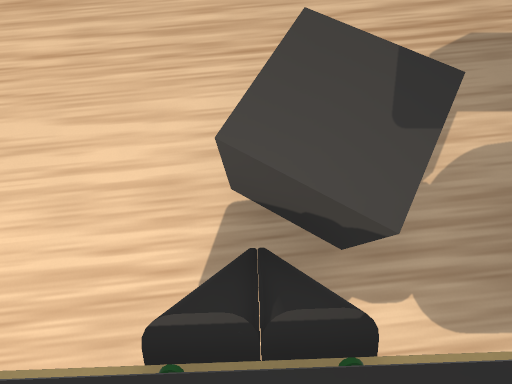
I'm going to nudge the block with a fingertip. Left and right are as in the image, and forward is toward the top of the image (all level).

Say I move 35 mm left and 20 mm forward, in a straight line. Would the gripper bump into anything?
No
